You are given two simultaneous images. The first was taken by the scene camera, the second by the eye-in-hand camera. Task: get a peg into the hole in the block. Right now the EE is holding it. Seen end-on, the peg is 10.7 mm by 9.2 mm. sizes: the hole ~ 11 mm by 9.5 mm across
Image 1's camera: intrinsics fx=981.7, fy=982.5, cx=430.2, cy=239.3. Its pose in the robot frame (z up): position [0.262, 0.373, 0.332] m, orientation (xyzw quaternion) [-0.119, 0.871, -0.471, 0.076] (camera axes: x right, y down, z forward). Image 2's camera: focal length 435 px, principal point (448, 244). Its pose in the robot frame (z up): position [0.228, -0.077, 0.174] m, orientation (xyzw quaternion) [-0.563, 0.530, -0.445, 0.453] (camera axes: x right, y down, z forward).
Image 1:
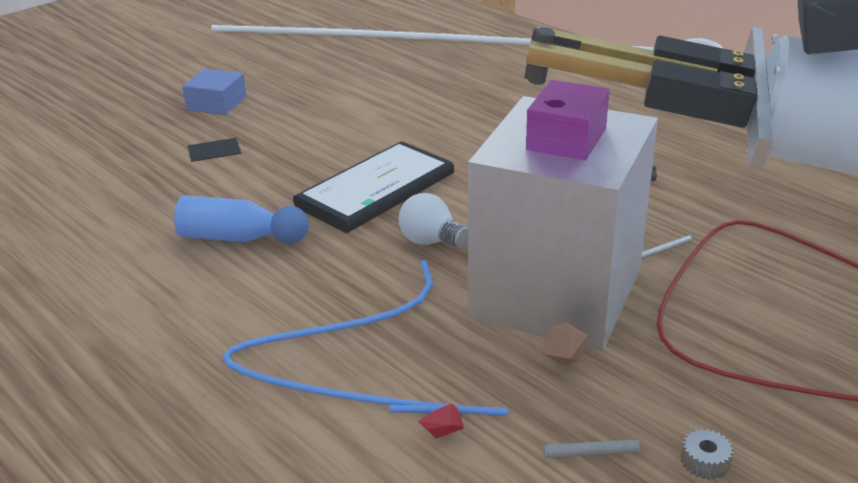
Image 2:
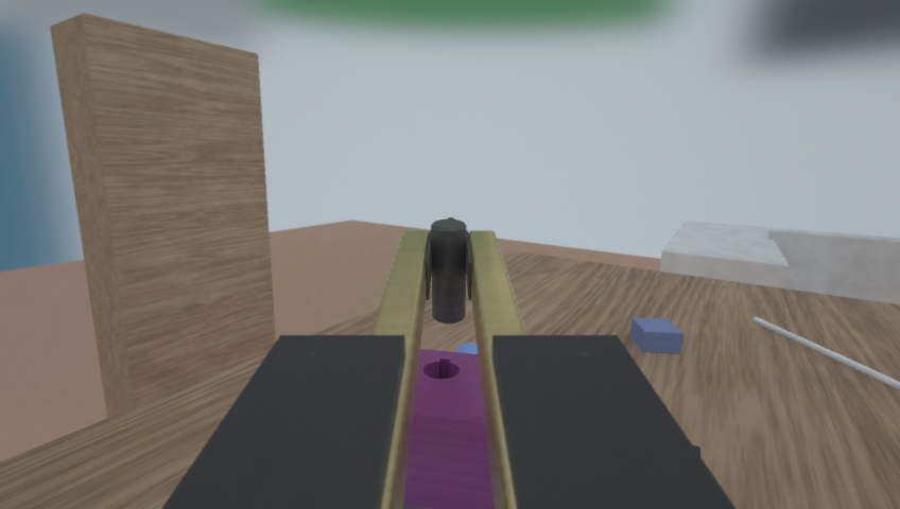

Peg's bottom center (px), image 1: (536, 81)
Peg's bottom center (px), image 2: (448, 316)
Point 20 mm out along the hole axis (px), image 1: (557, 66)
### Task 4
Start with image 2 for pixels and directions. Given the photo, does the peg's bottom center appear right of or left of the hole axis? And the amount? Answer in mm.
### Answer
Right, 1.7 mm
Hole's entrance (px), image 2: (441, 369)
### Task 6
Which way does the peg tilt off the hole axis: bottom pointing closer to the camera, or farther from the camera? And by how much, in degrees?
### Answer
Farther, 8°
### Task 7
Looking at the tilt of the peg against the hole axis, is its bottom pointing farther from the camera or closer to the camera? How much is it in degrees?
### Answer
Farther, 8°
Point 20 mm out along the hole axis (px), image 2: (442, 295)
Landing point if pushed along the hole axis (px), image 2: (448, 351)
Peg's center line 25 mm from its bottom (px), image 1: (545, 34)
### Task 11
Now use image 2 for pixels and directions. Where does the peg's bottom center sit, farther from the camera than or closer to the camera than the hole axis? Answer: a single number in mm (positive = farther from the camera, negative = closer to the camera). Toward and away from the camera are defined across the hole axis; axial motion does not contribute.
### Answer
10.6
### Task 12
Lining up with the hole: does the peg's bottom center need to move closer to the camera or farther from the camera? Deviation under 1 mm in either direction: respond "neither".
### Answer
Closer
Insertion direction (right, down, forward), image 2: [-0.02, 0.98, 0.19]
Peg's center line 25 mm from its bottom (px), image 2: (448, 230)
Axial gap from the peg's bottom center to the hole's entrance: 10.5 mm
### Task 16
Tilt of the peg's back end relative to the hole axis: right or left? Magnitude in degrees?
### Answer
Left, 1°
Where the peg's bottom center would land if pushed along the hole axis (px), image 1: (535, 100)
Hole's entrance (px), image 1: (555, 103)
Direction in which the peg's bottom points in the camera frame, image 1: [-0.12, 0.80, 0.59]
